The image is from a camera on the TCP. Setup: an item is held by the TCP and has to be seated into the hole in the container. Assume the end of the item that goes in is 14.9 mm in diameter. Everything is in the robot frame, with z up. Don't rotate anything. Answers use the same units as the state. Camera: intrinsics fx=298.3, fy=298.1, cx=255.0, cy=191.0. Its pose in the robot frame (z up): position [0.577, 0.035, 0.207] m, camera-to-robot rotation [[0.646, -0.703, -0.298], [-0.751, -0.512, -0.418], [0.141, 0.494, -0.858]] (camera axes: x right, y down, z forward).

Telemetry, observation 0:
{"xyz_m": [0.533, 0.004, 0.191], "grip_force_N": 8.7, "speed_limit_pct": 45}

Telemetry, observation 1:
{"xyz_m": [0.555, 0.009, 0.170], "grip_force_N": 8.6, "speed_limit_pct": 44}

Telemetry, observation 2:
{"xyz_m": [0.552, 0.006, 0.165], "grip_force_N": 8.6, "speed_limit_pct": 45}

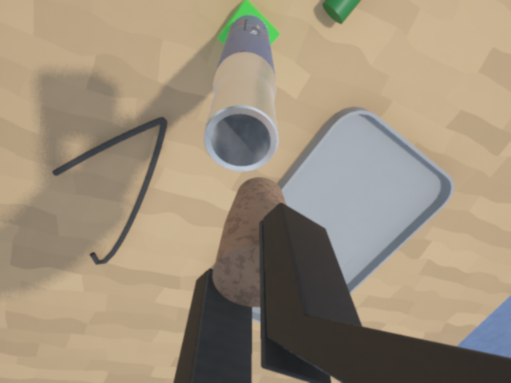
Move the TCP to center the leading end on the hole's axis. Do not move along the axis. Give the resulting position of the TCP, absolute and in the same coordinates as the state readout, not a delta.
[0.555, 0.016, 0.166]
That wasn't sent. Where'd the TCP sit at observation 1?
[0.555, 0.009, 0.170]
